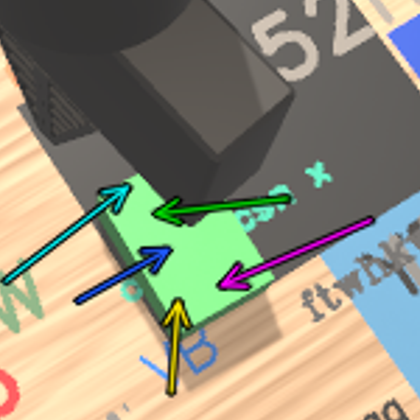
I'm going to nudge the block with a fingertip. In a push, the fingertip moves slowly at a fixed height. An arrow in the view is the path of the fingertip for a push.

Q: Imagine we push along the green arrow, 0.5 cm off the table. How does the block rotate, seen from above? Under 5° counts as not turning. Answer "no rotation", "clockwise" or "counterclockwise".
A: counterclockwise

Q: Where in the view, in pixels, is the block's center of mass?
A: (182, 244)
